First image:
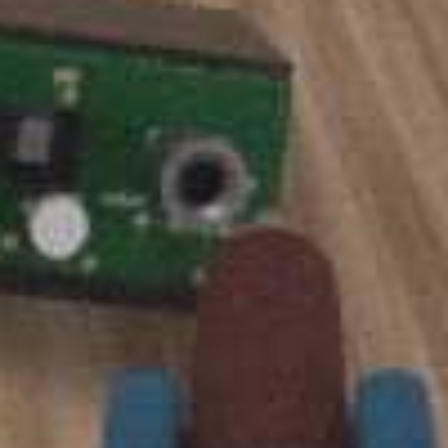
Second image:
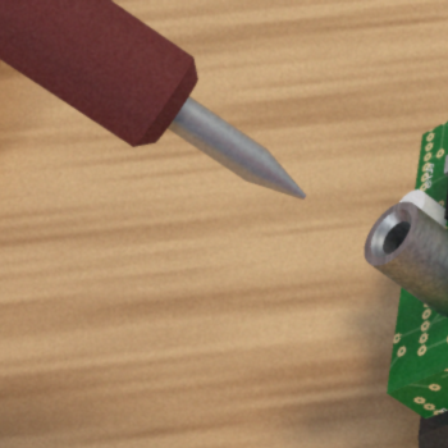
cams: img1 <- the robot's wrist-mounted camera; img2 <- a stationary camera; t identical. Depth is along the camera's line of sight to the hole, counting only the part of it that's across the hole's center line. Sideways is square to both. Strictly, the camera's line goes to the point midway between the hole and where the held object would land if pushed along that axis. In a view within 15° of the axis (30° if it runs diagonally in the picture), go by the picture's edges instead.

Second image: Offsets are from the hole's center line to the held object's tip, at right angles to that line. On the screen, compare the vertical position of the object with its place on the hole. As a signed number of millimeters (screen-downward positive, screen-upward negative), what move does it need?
-3.0 mm
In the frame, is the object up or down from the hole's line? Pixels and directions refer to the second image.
It's down from the line in the frame.
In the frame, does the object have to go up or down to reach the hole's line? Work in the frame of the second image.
It has to go up in the frame.
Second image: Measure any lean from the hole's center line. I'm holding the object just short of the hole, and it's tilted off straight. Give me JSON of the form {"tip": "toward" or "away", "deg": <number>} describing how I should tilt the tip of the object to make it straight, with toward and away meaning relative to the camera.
{"tip": "away", "deg": 18}
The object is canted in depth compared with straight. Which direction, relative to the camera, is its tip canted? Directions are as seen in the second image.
Toward the camera
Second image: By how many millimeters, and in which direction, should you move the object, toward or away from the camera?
2.6 mm away from the camera
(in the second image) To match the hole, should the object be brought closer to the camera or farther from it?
Farther
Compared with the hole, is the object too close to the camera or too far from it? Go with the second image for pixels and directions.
Too close
